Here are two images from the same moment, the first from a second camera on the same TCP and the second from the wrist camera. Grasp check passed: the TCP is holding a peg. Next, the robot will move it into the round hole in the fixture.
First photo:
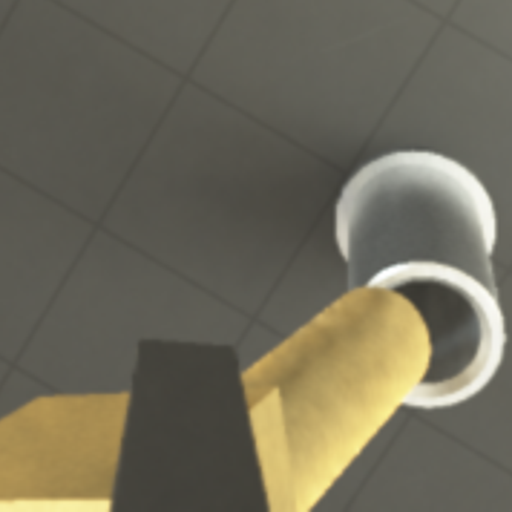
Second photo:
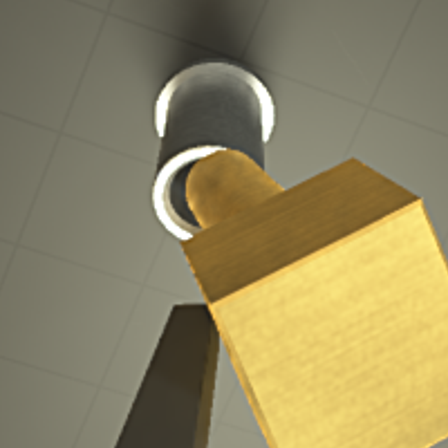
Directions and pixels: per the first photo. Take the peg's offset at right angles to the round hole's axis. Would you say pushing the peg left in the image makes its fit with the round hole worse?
Yes

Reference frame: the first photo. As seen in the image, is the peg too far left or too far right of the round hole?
Too far left
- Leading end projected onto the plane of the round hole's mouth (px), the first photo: (376, 306)
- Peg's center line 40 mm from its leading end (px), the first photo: (266, 446)
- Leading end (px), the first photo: (377, 341)
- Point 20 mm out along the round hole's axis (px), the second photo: (205, 259)
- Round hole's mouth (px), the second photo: (209, 197)

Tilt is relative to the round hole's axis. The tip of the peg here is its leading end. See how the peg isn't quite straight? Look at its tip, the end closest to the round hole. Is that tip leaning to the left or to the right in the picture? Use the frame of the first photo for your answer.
Right

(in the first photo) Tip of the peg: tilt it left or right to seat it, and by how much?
Left by 16.2°
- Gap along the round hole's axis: 8.9 mm

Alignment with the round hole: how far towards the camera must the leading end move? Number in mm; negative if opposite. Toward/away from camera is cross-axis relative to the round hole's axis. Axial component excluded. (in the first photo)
-4.6

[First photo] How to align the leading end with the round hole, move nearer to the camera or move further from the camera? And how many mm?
Further, 4.6 mm
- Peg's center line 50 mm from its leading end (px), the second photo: (283, 259)
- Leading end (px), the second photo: (224, 187)
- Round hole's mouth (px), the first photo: (425, 337)
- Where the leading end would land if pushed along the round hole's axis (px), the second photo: (225, 163)

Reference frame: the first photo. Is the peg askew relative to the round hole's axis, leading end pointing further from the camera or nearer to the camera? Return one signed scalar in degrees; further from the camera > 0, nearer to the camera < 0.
14.9

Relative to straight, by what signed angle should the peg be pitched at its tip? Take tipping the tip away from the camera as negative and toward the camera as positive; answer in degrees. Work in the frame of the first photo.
+14.9°
